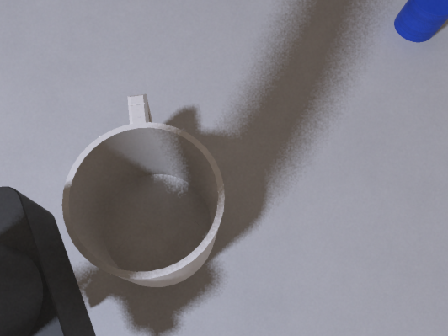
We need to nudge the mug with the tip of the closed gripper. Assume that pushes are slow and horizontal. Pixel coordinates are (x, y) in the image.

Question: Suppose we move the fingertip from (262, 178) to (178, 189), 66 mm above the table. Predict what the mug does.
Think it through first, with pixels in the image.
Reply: In the image, it goes mostly left.
The center of mass is at (152, 207). Projected to the push's height, it's at (146, 193).
The push's line passes through the center of mass.
Pushing left, through the center of mass, slides it with almost no turn.
Answer: It slides along with almost no turn.
